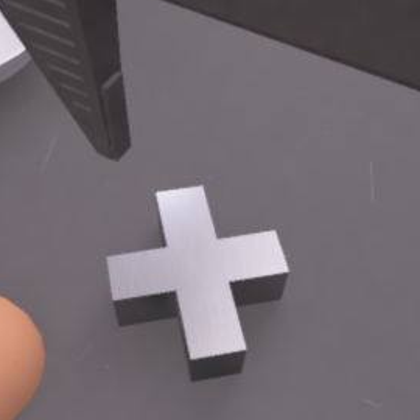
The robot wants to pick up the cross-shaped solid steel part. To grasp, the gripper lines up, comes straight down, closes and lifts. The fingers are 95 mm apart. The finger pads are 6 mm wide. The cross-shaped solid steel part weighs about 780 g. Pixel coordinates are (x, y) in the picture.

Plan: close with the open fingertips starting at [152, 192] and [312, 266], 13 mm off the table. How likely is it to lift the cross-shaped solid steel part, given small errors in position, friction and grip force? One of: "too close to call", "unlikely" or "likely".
unlikely
